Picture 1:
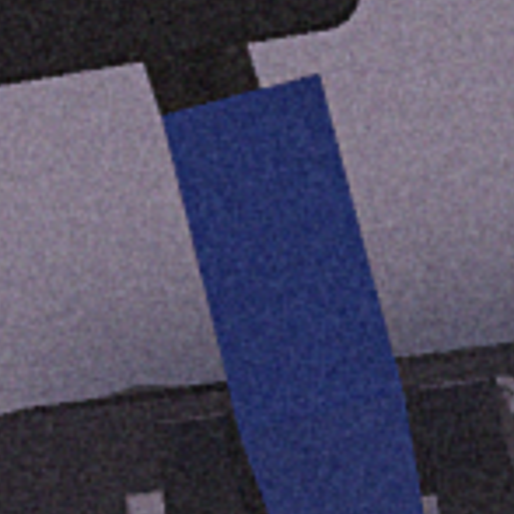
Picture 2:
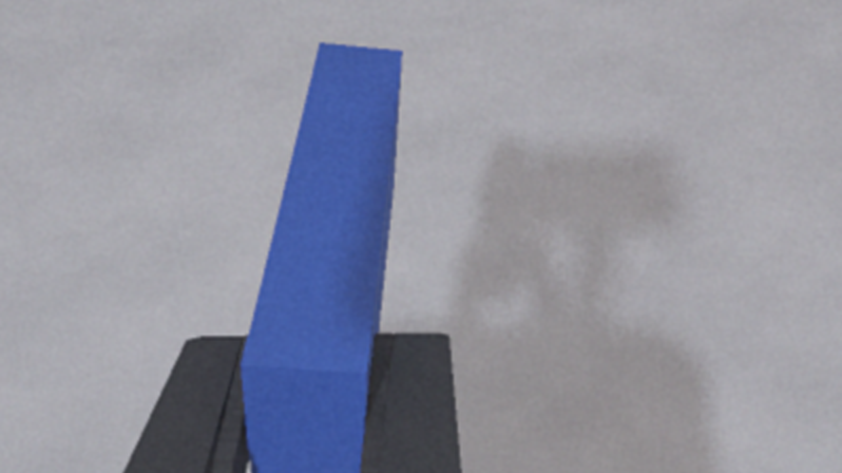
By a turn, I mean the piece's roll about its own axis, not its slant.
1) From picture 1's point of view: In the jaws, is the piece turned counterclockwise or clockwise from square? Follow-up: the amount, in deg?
counterclockwise, 8°

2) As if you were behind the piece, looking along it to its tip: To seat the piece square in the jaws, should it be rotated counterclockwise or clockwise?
counterclockwise

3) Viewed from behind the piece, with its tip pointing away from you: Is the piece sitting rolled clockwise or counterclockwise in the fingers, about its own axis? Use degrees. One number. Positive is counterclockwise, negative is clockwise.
-8

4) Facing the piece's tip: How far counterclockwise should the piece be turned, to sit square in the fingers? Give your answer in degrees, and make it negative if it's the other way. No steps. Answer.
-8
